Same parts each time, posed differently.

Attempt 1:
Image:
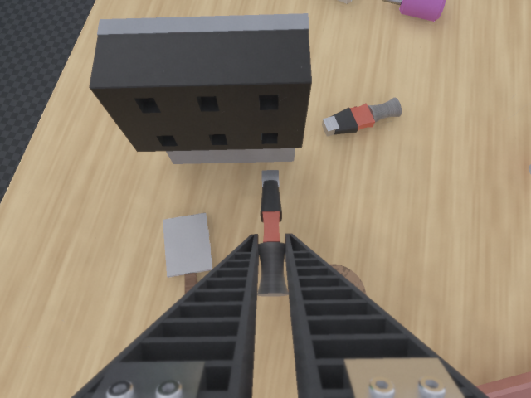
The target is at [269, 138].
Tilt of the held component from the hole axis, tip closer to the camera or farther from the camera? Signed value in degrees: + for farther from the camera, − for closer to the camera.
0

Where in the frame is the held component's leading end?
[270, 174]

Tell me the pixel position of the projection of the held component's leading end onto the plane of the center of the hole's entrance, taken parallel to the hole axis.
[269, 138]

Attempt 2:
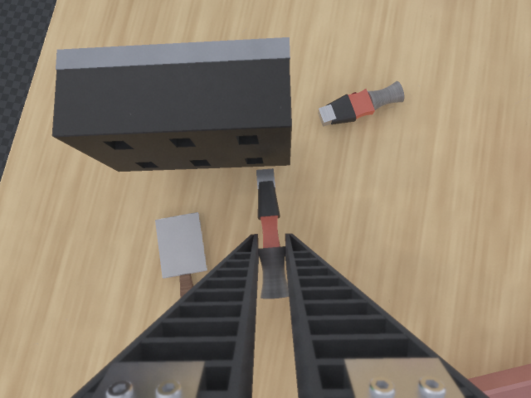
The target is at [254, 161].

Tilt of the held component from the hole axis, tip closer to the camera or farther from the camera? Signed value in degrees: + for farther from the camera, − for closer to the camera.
-2

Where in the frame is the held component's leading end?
[265, 171]

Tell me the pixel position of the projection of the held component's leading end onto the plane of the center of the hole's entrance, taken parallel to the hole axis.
[264, 159]

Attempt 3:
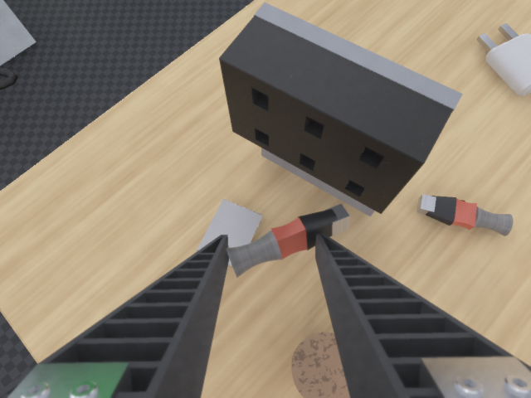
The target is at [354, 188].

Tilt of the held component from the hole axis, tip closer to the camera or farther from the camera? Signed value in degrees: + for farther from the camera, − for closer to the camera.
1

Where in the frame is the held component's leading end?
[345, 216]

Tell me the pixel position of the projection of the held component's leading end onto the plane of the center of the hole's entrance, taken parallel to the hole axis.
[358, 194]

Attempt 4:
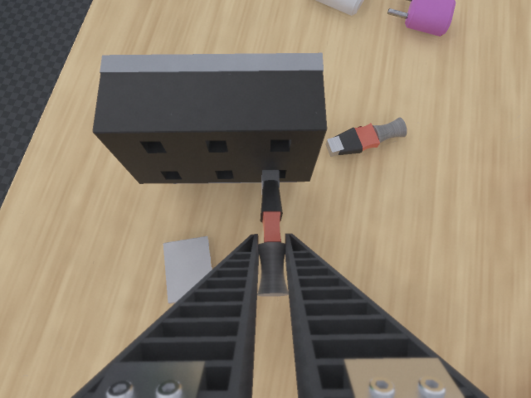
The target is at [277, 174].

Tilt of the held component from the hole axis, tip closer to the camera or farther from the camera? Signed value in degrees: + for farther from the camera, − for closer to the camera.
2

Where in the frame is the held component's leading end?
[270, 174]

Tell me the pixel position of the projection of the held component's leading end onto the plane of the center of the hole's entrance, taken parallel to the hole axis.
[270, 173]

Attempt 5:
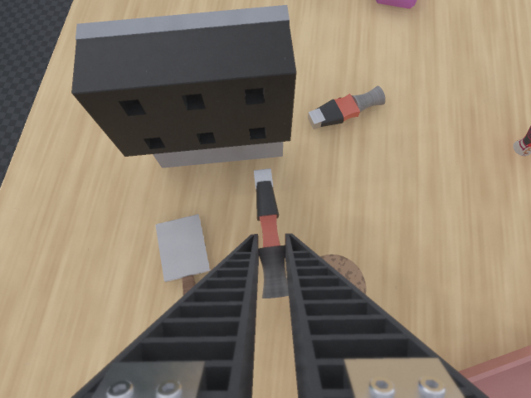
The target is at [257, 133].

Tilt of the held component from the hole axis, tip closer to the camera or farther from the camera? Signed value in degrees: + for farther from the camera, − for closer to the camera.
-10

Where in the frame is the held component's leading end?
[262, 172]

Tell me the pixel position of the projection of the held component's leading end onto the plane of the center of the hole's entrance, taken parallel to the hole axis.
[257, 128]

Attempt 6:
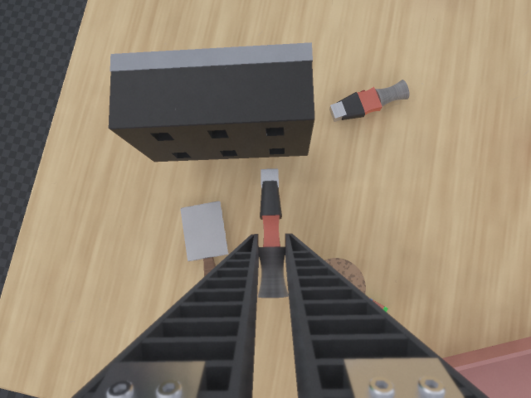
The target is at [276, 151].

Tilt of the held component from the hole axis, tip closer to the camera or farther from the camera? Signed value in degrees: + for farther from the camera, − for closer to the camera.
0

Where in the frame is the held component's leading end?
[269, 171]

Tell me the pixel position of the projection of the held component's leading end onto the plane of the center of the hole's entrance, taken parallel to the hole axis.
[268, 138]

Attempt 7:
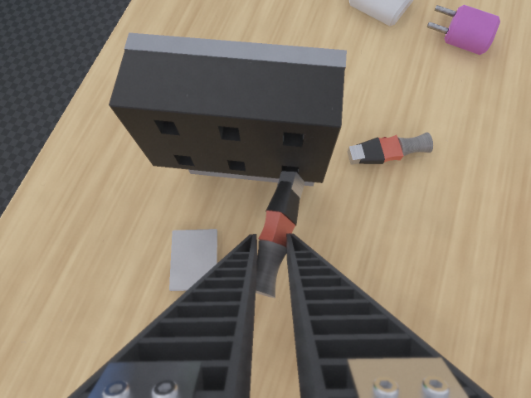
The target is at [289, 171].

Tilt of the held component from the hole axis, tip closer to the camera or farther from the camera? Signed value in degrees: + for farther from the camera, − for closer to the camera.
-1

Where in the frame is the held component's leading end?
[293, 176]

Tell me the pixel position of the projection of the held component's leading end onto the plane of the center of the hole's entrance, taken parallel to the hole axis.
[293, 173]

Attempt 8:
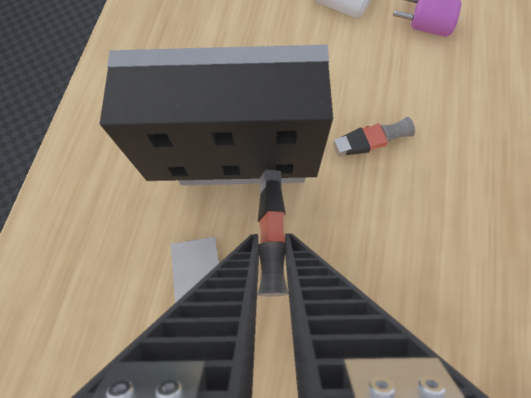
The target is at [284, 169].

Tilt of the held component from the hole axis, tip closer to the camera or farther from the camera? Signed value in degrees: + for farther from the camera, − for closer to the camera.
0

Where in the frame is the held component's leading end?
[270, 174]

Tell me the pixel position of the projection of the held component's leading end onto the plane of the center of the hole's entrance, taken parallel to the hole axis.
[270, 170]
